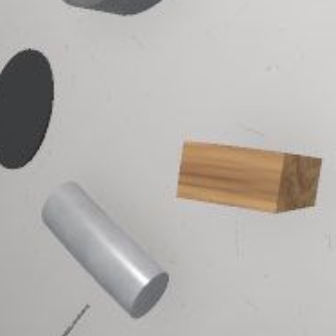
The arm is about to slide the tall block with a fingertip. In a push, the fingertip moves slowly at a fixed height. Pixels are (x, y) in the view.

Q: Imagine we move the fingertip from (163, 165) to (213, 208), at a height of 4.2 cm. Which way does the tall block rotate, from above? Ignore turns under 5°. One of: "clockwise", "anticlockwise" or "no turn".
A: anticlockwise
